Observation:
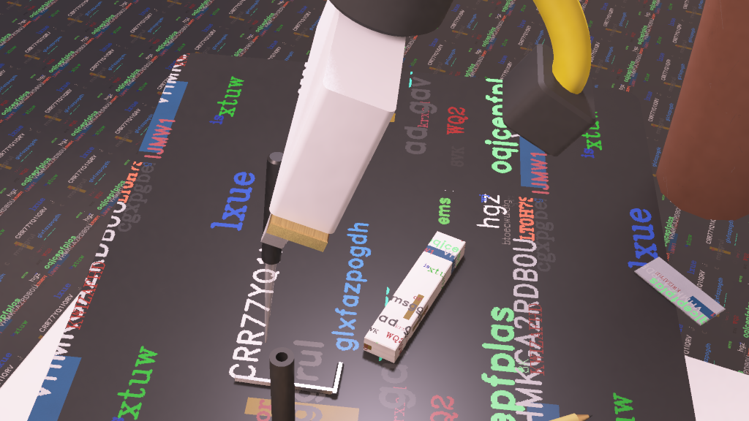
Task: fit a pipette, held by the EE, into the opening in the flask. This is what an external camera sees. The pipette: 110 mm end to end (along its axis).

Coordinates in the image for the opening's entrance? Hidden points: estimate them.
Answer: (281, 356)
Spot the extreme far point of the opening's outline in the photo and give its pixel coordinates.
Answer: (281, 352)
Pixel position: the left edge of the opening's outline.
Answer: (275, 357)
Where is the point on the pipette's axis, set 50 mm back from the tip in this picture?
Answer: (270, 264)
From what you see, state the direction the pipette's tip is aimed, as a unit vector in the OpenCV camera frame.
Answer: [-0.11, 0.79, 0.61]
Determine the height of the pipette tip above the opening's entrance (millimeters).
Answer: 2.2 mm
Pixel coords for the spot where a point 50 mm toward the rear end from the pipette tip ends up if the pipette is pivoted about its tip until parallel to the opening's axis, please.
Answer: (262, 270)
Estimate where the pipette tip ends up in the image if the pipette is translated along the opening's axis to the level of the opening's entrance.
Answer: (265, 345)
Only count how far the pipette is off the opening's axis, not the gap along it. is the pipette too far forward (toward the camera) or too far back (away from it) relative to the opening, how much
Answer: too far back, 7.8 mm
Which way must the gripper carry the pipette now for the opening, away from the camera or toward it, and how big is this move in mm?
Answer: Toward the camera, 7.8 mm.
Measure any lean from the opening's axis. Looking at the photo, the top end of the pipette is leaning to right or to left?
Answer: right
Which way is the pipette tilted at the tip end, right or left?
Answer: Left
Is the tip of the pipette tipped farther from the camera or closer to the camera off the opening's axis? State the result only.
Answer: Closer
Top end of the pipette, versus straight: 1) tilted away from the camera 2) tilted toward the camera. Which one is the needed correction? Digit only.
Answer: 2
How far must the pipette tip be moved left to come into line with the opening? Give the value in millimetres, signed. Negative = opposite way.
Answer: -7.4
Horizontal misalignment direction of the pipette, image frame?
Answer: left
